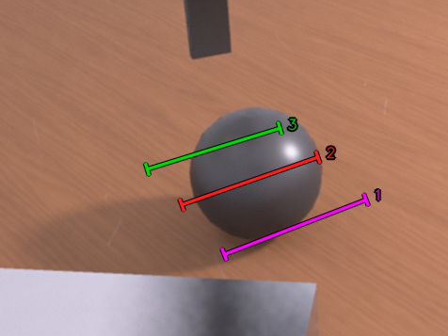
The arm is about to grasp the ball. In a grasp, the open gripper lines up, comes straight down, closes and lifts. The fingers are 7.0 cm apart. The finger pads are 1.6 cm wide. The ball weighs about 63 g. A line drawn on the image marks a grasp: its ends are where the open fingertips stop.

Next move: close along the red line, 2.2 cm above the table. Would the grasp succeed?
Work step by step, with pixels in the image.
Open fingertips: [181, 204] and [317, 157]
Way in: clear.
The fingers overlap it by 3.7 cm from their tips.
Width at the pads: 5.8 cm
Once gripped, the pads press on it head-on.
Weight: about 63 g
Center of mass: [256, 173], 0.7 cm horizontally from the middle of where it's gripped
The pads can hold that.
Answer: Yes.
